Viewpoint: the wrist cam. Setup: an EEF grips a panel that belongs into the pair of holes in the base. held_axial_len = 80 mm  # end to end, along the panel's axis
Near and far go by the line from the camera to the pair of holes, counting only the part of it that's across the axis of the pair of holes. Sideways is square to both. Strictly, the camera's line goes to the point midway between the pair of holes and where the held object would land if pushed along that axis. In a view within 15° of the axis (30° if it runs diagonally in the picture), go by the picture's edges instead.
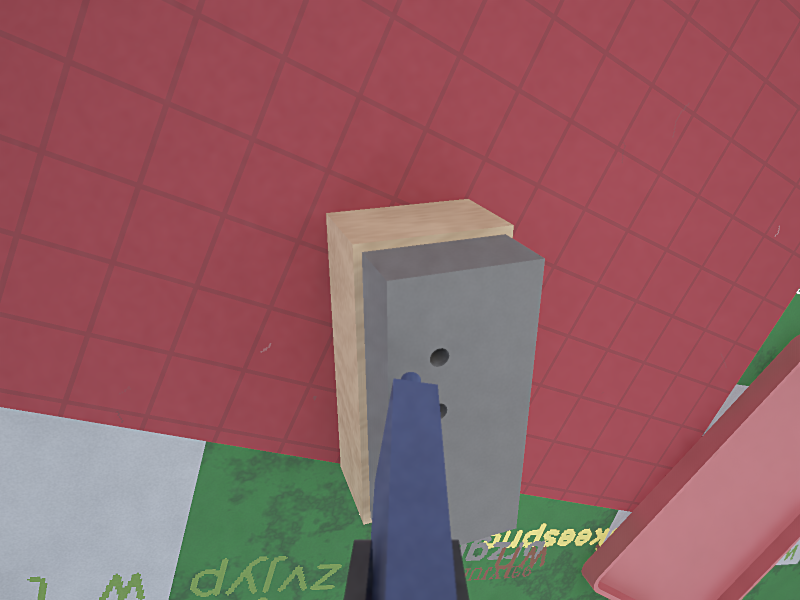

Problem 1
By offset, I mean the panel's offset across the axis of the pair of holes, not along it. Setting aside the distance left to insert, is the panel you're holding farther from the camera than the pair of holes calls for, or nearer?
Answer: Nearer
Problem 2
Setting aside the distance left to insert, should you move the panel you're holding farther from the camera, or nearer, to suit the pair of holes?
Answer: Farther
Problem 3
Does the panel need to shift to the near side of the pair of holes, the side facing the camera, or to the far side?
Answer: far
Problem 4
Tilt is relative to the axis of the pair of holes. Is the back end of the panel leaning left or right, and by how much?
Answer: Left, 17.4°
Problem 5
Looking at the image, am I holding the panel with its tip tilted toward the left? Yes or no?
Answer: No
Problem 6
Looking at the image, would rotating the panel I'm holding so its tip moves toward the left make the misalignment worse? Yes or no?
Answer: No
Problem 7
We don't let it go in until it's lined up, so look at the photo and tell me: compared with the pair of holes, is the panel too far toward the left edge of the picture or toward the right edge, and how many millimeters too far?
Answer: Toward the left edge, 10.6 mm
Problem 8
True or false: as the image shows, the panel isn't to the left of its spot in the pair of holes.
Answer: False
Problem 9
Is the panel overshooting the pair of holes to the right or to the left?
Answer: left
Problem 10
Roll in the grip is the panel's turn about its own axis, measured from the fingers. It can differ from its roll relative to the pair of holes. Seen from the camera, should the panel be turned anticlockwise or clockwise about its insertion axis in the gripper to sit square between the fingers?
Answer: Anticlockwise
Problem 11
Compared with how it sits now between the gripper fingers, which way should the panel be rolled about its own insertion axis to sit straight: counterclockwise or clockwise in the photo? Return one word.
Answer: counterclockwise
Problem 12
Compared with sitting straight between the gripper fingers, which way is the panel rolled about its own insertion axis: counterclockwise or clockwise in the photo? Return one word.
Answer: clockwise
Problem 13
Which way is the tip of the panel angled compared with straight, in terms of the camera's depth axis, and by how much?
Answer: Away from the camera, 10.4°
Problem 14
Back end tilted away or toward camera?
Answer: toward
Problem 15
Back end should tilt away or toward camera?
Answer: away
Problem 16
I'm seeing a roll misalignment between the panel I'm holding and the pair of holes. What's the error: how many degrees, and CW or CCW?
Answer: 9.4° CW
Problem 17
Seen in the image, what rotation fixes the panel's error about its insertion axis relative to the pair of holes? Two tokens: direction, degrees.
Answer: anticlockwise 9.4
